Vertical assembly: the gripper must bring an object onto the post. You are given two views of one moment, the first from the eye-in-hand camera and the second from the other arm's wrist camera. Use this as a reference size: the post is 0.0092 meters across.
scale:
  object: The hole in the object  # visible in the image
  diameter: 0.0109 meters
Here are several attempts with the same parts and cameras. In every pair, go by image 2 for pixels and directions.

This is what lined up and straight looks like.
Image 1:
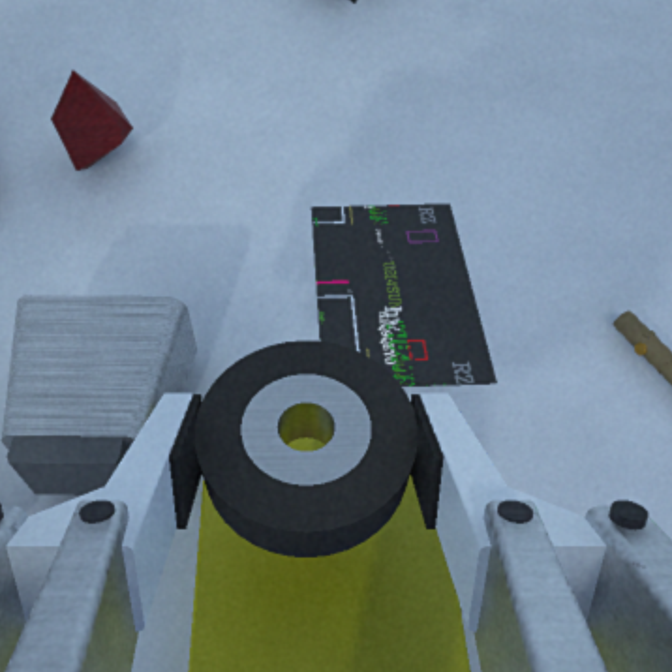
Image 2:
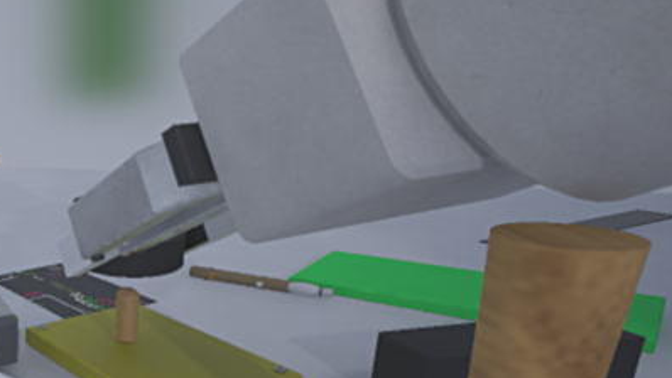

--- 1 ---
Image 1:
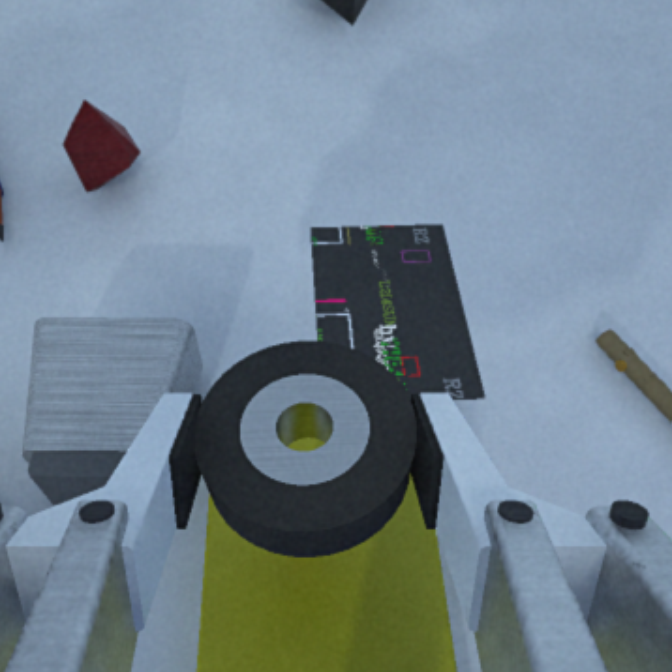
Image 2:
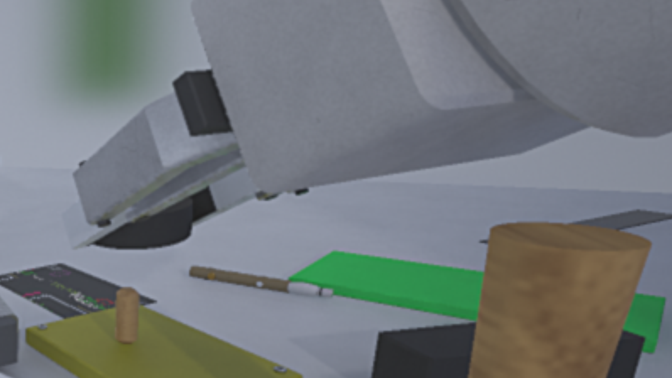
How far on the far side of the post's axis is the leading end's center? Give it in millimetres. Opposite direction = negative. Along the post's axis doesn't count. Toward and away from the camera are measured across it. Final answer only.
-1.8

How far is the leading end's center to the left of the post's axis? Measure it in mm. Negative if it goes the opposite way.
-2.2

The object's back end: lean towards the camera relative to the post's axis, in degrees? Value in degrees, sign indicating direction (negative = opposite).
2

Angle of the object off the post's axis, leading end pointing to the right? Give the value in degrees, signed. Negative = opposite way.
2

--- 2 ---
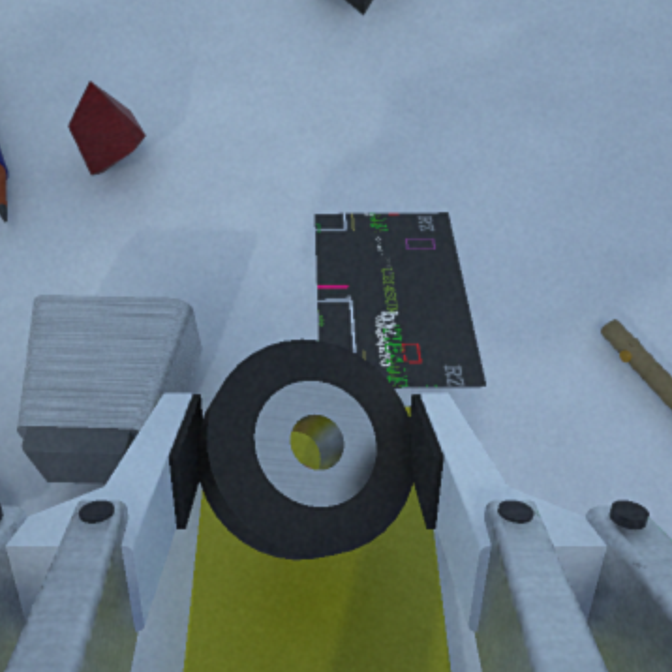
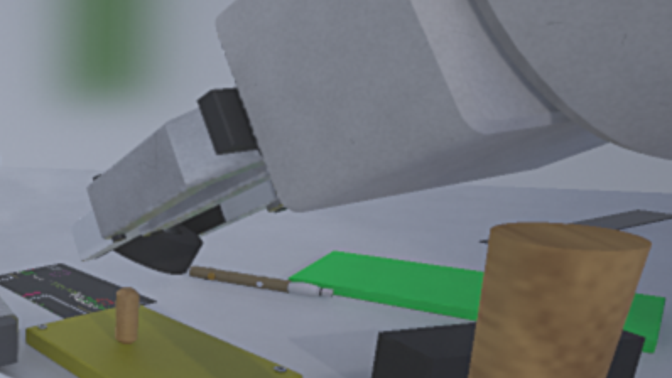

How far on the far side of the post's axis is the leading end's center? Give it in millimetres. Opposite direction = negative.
-3.7

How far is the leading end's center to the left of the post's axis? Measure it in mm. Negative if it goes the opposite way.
-2.7

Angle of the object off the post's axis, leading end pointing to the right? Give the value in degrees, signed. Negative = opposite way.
-24

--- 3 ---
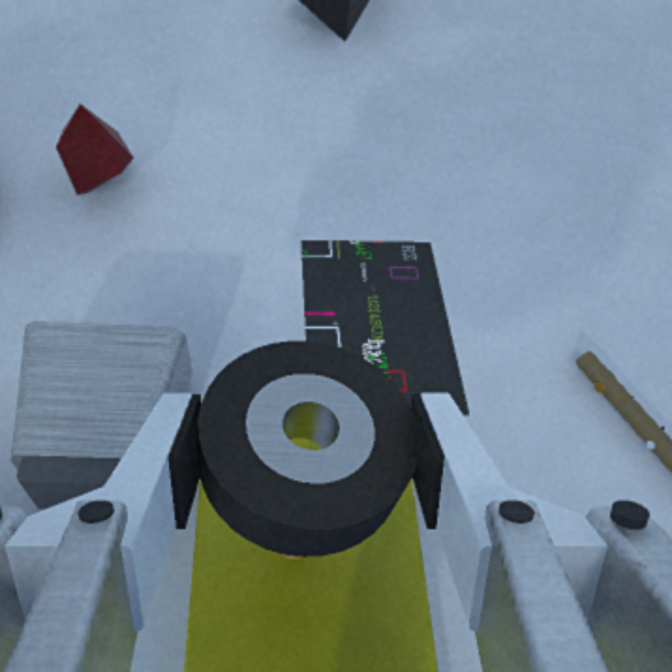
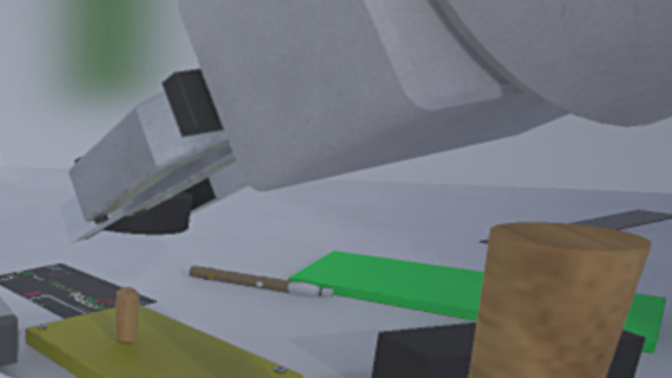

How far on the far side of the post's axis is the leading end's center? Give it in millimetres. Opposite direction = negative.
-1.4

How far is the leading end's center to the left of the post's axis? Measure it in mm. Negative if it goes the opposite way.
-0.9

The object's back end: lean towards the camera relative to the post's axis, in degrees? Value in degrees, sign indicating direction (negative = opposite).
-4

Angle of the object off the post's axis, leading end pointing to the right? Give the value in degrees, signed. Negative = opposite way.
-4

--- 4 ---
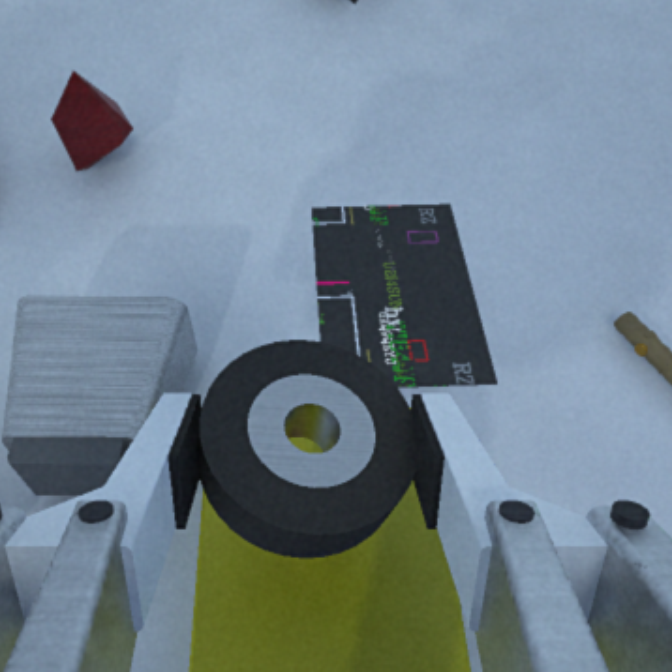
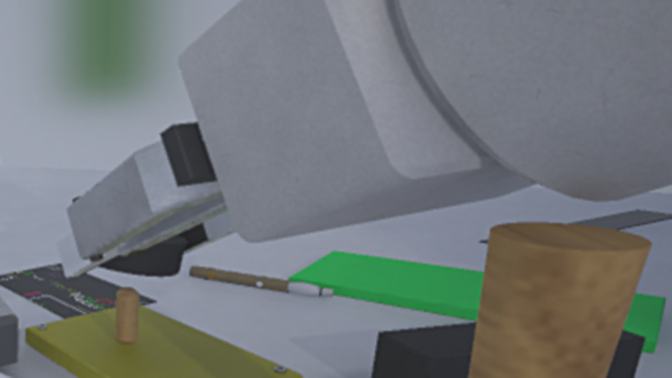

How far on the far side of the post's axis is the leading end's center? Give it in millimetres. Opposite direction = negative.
-0.6

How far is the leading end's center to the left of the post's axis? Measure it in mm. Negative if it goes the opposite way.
1.2

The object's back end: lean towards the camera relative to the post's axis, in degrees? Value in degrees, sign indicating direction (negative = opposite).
-6

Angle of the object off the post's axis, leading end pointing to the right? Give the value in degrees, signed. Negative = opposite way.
-9
